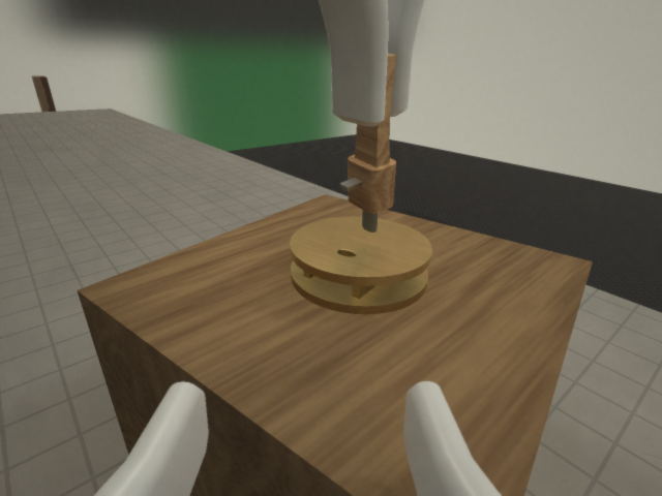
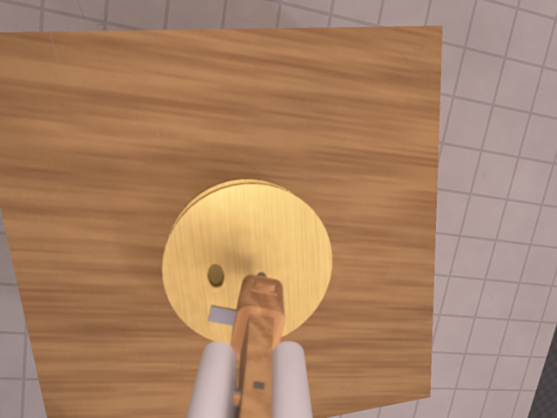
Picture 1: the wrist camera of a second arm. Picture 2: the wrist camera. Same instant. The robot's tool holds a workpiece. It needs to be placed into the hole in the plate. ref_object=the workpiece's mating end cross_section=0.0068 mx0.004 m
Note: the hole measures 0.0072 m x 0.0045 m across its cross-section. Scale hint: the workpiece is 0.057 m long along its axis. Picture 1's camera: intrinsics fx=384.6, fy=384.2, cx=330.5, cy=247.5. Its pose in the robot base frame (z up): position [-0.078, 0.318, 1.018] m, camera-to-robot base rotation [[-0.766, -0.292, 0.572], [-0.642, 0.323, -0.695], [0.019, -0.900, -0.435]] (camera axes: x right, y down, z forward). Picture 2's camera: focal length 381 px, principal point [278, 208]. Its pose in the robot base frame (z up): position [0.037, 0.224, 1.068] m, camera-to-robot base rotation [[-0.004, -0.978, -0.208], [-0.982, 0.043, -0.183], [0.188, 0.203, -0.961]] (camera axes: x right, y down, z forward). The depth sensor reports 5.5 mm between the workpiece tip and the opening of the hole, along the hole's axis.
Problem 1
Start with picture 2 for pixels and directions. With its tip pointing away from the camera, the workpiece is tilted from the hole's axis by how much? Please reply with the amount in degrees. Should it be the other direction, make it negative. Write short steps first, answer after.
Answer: Tip at [259, 281]
30 mm back along its center line: [256, 346]
If it were straight, that would be at [279, 335]
The difference has a component of 5.8 px further from the camera
At about 4.12 px/mm, that's 5.8 / 4.12 = 1.4 mm
Its tail end leans asin(1.4 / 30) = 3° that way, so its tip points nearer to the camera
Answer: -3
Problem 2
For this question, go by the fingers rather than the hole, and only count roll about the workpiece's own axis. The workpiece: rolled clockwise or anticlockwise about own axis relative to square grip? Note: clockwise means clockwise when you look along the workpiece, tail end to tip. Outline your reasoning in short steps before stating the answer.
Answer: Across its tip, its midline runs from [253, 280] to [266, 283]
Square in the fingers, that would run from [253, 281] to [266, 281]
So it's rolled about 12° clockwise
Answer: clockwise
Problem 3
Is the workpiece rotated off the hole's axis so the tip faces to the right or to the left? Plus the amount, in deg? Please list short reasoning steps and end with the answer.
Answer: Tip at [259, 281]
30 mm back along its center line: [256, 346]
If it were straight, that would be at [279, 335]
The difference has a component of 25.0 px to the left
At about 4.64 px/mm, that's 25.0 / 4.64 = 5.4 mm
Its tail end leans asin(5.4 / 30) = 10° that way, so its tip points to the right
Answer: 10 degrees right
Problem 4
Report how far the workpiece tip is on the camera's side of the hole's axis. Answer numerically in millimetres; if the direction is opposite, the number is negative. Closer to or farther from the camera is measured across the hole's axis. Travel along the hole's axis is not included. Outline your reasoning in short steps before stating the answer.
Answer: Picture 2: tip at [259, 281], hole at [215, 276]
Picture 1: tip at [369, 228], hole at [346, 252]
Let g be the gap along the axis, d the offset away from picture 2's camera, and s the offset to the right in picture 2
s ≈ 12.3 mm
In picture 2 it looks 3.0 mm out along the axis: 0.37 g + 0.92 d - 0.13 s = 3.0
In picture 1 it looks 9.2 mm out along the axis: 0.9 g - 0.2 d + 0.4 s = 9.2
Solving: g = 5.4 mm, d = 2.8 mm
Answer: -2.8
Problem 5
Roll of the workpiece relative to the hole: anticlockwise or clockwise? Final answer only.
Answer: clockwise
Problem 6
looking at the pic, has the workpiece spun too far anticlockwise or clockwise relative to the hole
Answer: clockwise
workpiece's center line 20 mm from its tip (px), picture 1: [371, 177]
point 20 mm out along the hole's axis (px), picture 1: [348, 197]
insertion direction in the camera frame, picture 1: [-0.02, 0.90, 0.44]
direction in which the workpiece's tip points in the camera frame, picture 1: [0.03, 0.81, 0.59]
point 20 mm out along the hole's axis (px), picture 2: [218, 306]
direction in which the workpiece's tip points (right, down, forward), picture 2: [-0.02, -0.28, 0.96]
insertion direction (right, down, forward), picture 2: [-0.19, -0.20, 0.96]
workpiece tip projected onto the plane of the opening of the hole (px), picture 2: [257, 275]
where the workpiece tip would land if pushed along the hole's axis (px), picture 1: [368, 241]
